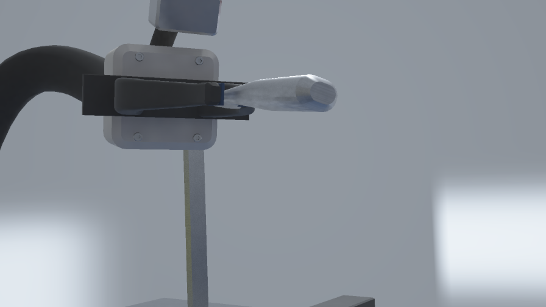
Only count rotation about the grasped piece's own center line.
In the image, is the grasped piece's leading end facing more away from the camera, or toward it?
Toward

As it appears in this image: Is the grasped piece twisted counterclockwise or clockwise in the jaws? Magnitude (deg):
Clockwise, 15°

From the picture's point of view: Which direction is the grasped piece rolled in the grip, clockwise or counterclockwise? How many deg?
Clockwise, 15°

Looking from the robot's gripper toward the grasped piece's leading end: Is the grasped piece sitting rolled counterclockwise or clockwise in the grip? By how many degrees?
Counterclockwise, 15°

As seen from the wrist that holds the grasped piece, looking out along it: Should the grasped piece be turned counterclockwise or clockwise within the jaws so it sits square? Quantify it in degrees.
Clockwise, 15°
